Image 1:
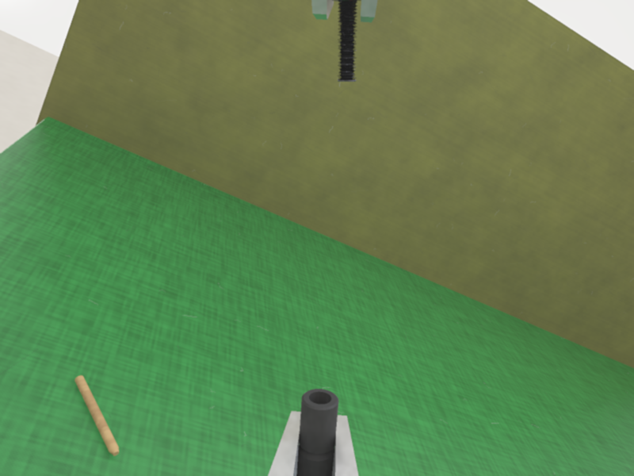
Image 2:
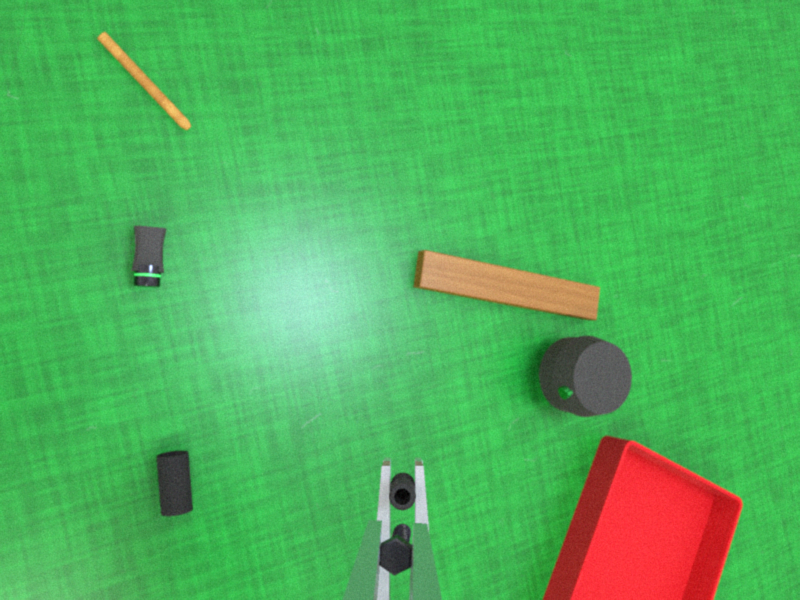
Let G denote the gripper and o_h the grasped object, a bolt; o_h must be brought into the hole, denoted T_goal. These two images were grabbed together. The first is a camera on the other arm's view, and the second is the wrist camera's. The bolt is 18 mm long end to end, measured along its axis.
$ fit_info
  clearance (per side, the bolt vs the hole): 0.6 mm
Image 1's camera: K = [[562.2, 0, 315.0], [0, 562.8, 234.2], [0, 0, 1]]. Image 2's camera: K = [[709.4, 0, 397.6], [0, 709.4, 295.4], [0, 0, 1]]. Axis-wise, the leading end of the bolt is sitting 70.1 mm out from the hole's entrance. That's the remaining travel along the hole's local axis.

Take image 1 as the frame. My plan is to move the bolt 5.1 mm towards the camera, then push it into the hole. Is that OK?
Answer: Not yet. Tilt the bolt's back end 4° right, pivoting on its tip. Then make that move, and guide it straight in.
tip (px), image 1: x=346, y=81
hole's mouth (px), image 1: x=320, y=397
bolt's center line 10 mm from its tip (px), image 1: x=347, y=29
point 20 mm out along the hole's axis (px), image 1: x=326, y=317
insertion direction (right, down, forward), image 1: [-0.06, 0.96, 0.28]
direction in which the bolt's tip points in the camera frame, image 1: [0.01, 0.95, 0.30]
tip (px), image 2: x=402, y=532
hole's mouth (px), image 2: x=402, y=496
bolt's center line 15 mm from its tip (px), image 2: x=396, y=552
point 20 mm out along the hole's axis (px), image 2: x=401, y=509
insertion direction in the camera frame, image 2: [0.01, 0.10, 1.00]
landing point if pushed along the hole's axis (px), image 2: x=403, y=480
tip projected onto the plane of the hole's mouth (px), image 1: x=323, y=386
